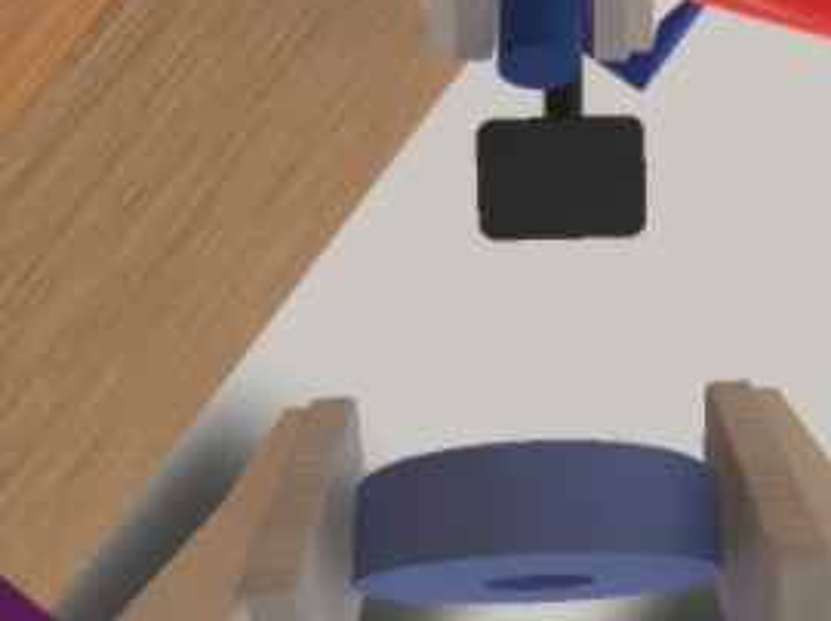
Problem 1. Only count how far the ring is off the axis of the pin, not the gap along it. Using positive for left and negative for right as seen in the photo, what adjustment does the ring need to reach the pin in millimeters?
+1 mm
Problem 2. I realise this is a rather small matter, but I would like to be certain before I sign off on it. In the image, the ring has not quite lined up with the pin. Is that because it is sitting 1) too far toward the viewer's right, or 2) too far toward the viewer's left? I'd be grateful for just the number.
1
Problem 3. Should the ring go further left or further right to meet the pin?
left
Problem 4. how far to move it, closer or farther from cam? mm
closer, 4 mm
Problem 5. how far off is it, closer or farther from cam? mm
farther, 4 mm
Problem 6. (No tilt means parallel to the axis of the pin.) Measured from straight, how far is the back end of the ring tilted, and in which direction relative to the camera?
5.9°, toward the camera
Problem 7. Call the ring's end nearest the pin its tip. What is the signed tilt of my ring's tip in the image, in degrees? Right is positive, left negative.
-3.4°
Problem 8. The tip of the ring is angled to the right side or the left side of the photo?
It is angled to the left side.
